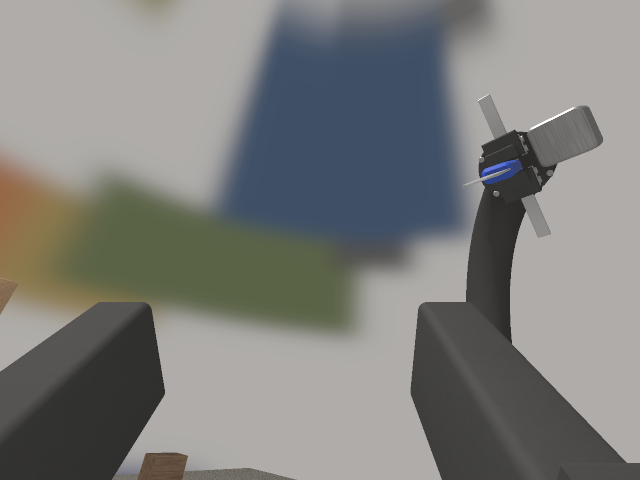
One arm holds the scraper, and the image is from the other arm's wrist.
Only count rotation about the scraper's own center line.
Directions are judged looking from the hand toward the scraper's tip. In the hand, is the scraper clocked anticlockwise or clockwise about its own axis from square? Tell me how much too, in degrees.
Anticlockwise, 5 degrees

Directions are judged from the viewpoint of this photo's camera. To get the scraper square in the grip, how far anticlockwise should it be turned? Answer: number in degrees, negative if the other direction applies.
5
